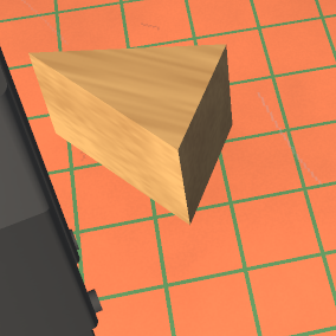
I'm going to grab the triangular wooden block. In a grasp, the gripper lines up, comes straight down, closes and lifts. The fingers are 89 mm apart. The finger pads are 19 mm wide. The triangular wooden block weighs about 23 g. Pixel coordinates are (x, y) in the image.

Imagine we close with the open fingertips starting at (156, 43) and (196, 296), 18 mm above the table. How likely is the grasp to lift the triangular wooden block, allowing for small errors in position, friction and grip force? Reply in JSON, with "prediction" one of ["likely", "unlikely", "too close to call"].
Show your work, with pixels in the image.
Way in: clear.
The fingers overlap it by 20 mm from their tips.
Width at the pads: 37 mm
Once gripped, the pads press on it head-on.
Weight: about 23 g
Center of mass: (151, 122), 8 mm horizontally from the middle of where it's gripped
The pads can hold that.
Answer: {"prediction": "likely"}
